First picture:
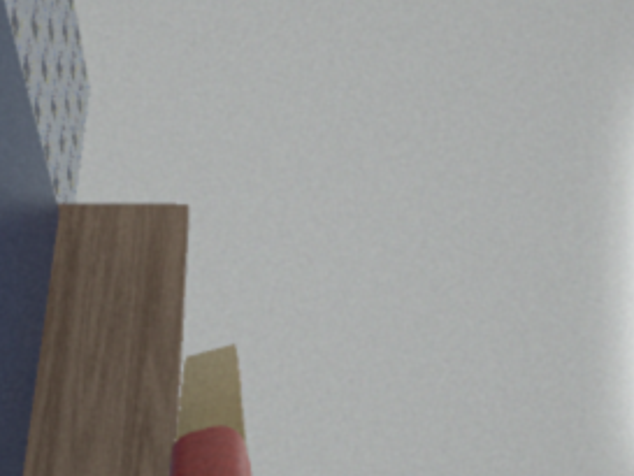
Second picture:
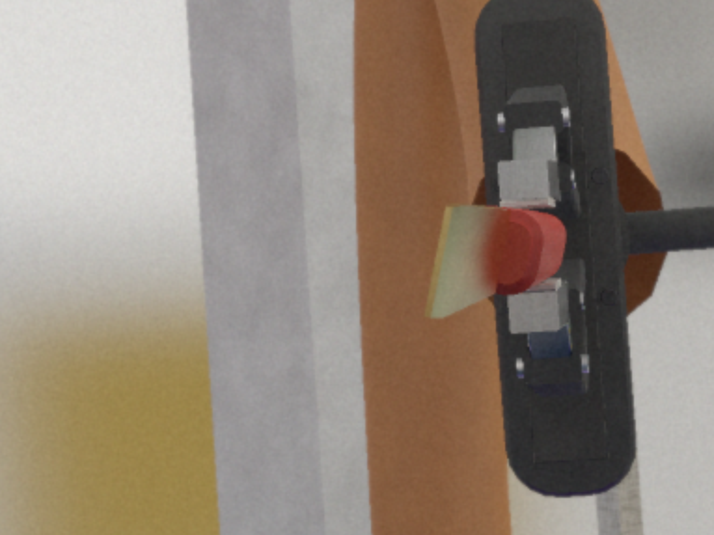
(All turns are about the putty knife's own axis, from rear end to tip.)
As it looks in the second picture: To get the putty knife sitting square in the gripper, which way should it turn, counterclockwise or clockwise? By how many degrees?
counterclockwise, 16 deg
